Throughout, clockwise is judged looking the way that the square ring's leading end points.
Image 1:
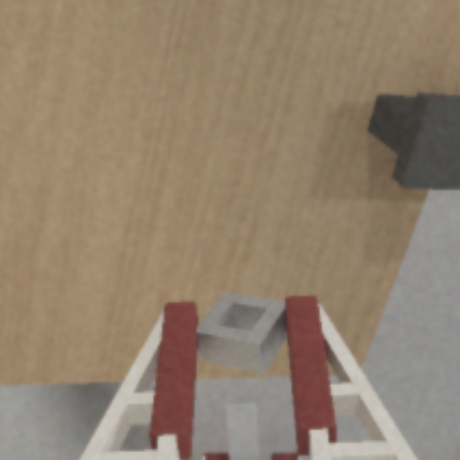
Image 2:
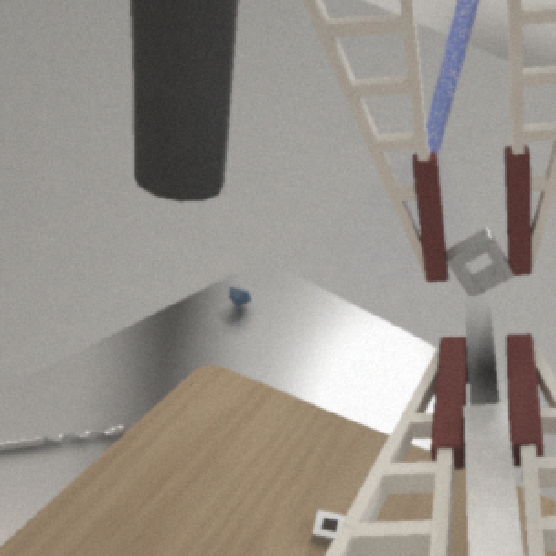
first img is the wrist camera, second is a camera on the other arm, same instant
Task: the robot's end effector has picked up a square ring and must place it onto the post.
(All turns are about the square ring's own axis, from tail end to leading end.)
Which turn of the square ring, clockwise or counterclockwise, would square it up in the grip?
Counterclockwise
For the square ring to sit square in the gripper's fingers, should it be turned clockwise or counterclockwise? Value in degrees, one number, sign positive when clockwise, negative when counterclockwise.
-25
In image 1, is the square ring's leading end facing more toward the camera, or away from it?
Away
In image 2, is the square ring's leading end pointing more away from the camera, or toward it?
Toward
